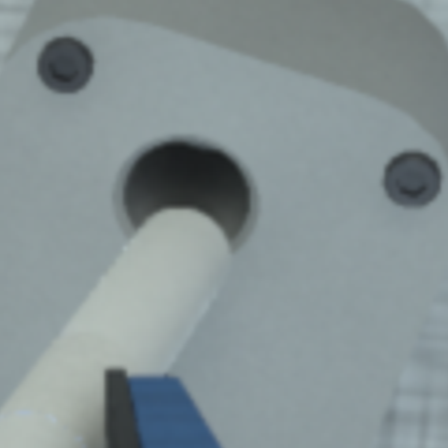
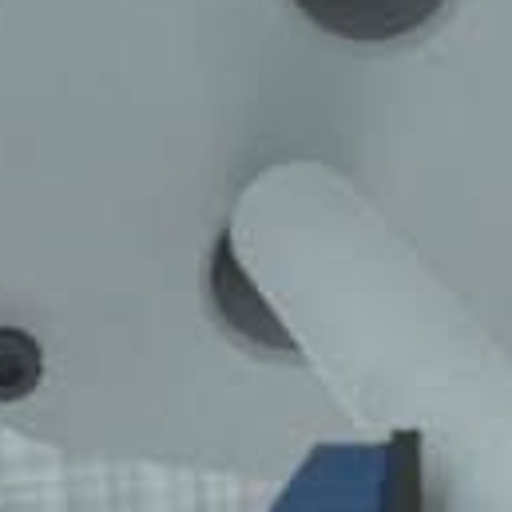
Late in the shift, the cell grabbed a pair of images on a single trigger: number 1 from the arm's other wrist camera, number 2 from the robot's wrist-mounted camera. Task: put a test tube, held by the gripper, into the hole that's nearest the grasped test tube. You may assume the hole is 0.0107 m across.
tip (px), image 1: (185, 250)
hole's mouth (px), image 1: (185, 202)
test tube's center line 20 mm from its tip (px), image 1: (116, 348)
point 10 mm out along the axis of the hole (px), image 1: (172, 254)
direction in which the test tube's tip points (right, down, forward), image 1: [0.36, -0.38, 0.85]
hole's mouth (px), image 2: (298, 275)
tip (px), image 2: (291, 219)
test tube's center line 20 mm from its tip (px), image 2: (395, 348)
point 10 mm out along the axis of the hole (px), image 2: (319, 335)
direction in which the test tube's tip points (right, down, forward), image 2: [-0.37, -0.38, 0.85]
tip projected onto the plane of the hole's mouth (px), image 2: (290, 215)
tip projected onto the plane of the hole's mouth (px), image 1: (186, 246)
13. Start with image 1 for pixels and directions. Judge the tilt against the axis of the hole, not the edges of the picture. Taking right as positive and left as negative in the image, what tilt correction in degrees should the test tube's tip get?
-10°
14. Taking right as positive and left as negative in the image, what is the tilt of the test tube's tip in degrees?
10°
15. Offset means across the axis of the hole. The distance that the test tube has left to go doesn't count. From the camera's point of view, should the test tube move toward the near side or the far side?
Toward the near side.
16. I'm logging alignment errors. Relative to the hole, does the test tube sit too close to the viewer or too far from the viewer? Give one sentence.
It sits too far from the viewer.
